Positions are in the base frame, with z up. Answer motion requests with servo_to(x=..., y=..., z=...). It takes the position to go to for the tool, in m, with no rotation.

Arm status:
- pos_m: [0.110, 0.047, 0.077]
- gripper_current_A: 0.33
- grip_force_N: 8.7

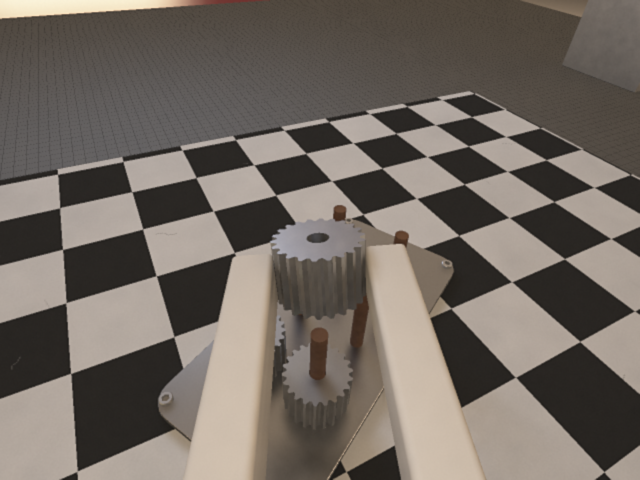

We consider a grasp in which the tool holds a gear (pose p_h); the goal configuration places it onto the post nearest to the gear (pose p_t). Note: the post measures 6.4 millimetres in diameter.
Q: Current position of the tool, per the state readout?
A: [0.110, 0.047, 0.077]
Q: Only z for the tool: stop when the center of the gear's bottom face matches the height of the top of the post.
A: servo_to(x=0.110, y=0.047, z=0.054)
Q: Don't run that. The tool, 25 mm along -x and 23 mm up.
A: servo_to(x=0.085, y=0.047, z=0.100)
